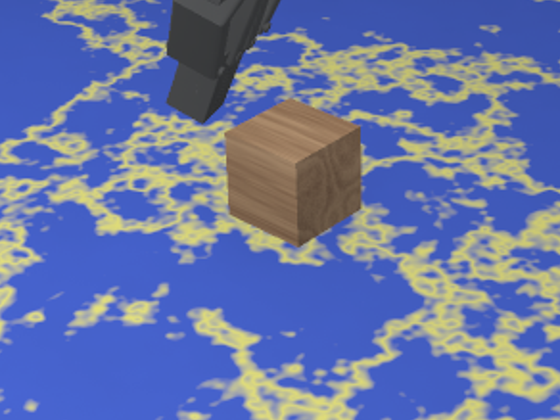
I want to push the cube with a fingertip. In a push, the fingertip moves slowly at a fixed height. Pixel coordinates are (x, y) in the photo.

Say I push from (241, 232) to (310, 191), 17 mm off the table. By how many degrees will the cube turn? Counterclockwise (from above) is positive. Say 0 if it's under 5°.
56
